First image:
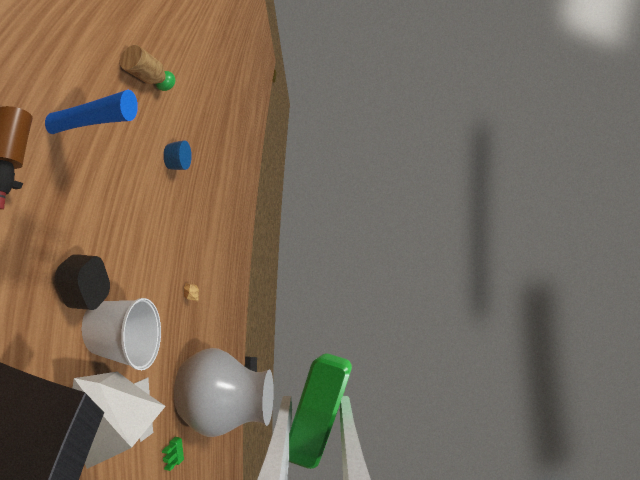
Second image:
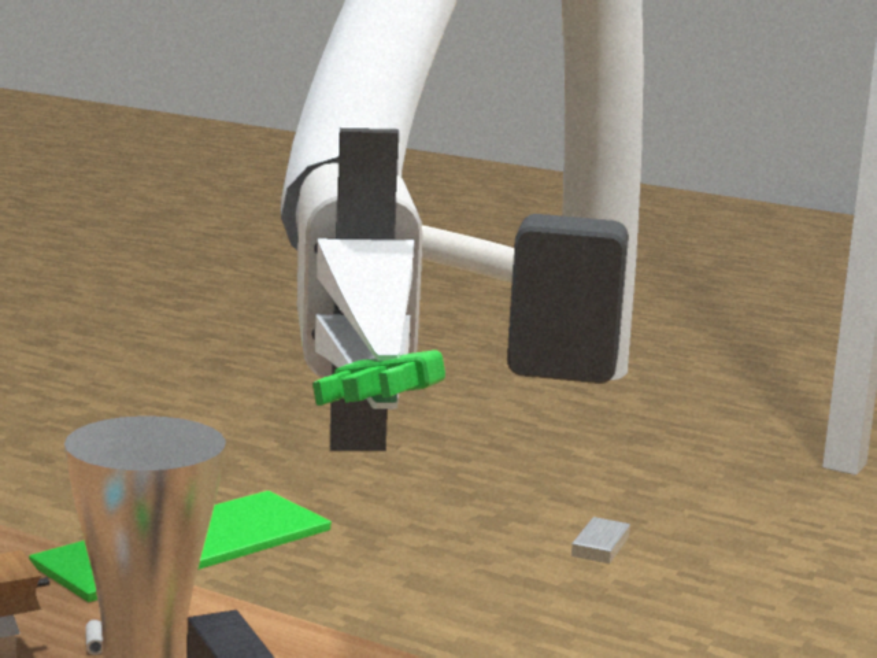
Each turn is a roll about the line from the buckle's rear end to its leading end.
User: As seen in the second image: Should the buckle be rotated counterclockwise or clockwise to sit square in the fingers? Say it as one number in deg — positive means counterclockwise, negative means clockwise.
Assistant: -17
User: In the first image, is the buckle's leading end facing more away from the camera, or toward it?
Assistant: Away
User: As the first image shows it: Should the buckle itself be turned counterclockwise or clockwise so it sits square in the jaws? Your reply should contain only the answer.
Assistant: Counterclockwise
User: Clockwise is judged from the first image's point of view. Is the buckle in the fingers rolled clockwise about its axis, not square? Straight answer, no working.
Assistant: Yes
